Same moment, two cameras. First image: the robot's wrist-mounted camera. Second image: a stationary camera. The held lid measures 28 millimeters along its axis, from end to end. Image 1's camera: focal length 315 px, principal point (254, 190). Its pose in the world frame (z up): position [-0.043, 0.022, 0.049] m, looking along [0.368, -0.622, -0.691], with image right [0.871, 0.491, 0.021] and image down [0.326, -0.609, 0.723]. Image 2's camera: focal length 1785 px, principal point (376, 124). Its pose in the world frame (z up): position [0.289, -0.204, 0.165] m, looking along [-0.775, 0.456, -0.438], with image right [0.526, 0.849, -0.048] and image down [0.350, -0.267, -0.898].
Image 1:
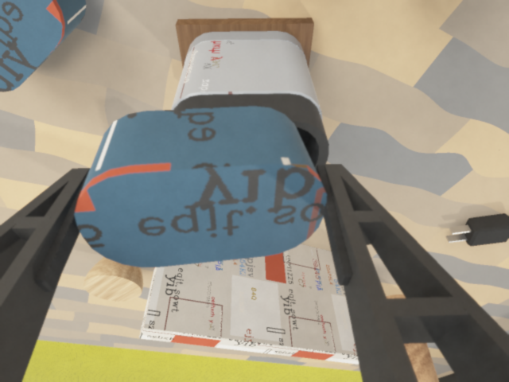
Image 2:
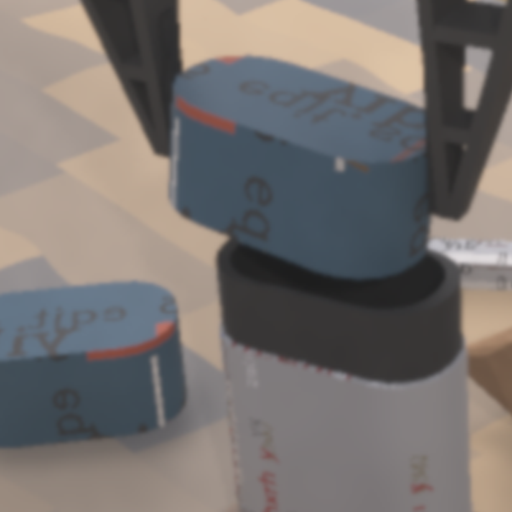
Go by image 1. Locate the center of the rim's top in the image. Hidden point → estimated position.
(246, 158)
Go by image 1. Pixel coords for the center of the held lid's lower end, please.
(205, 157)
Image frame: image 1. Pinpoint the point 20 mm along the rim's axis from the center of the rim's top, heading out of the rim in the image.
(246, 201)
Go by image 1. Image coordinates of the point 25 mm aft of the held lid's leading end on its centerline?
(208, 213)
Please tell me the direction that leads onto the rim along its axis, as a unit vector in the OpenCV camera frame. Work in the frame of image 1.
[-0.02, -0.72, 0.69]
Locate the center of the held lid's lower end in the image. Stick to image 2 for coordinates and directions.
(297, 218)
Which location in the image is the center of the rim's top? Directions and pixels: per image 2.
(336, 265)
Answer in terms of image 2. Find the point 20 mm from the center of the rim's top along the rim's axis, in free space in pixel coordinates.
(331, 184)
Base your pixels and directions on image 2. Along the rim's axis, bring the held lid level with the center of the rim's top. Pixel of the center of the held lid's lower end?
(299, 241)
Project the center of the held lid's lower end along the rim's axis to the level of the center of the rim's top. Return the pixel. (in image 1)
(207, 145)
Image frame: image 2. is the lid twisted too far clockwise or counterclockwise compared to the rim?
clockwise
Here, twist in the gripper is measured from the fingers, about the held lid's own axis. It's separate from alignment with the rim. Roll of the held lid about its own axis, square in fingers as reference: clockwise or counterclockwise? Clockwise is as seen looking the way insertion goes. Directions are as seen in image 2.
clockwise
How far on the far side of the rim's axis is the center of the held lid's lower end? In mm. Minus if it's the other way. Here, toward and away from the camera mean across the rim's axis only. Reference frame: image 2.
+12
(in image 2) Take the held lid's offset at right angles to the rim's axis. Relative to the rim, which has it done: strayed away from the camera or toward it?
away
